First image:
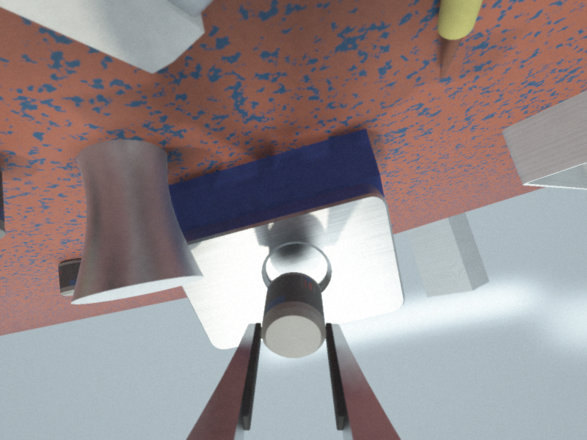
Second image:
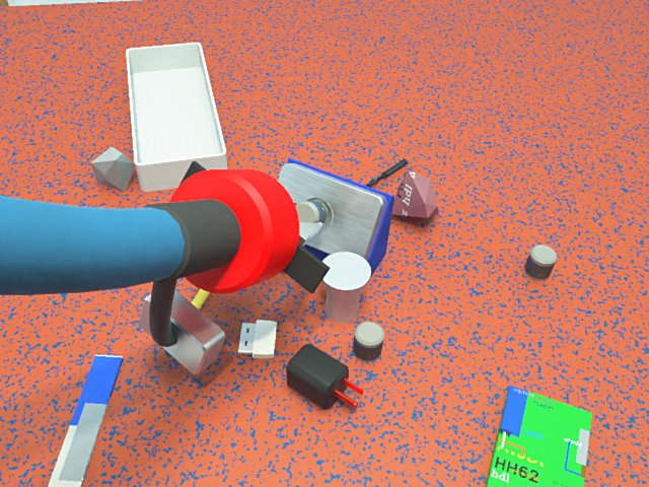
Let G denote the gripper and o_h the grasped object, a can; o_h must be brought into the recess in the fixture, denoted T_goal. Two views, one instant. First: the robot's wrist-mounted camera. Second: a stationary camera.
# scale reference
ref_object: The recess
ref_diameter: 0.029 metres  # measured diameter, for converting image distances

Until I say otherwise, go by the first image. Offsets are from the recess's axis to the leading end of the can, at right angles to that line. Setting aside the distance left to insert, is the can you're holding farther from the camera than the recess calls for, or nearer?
Farther
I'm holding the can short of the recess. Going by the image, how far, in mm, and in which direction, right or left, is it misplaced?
1.3 mm, left
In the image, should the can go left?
No
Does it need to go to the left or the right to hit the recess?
right
